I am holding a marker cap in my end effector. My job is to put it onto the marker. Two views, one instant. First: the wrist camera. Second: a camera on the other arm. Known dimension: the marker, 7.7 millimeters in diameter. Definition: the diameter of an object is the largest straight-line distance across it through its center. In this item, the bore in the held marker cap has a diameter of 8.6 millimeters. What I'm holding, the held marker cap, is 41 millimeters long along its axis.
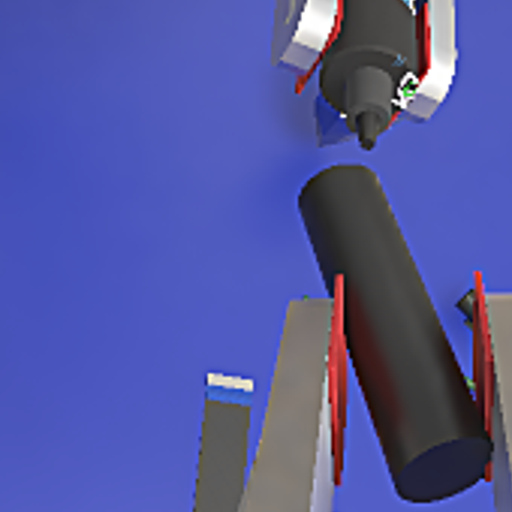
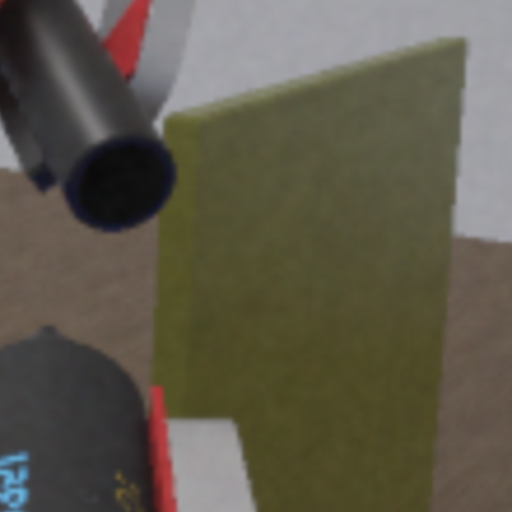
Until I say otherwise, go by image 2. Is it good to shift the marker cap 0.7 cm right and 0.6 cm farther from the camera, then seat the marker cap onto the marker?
No. That move goes the wrong way. Swing the marker cap's back end 14° right and 10° farther from the camera, pivoting on its leading end. Shift the marker cap 0.7 cm left and 0.6 cm farther from the camera. Then slide it straight on.
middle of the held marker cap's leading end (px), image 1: (338, 193)
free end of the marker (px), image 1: (367, 144)
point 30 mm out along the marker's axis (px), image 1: (364, 307)
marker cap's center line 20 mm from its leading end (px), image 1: (384, 311)
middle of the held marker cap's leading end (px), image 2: (122, 184)
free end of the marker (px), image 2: (46, 337)
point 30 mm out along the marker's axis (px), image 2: (47, 192)
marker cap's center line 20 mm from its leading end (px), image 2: (66, 83)
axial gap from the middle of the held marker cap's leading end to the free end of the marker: 1.8 cm
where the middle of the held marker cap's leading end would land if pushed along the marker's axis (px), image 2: (131, 274)
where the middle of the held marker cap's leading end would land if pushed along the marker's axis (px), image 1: (343, 100)
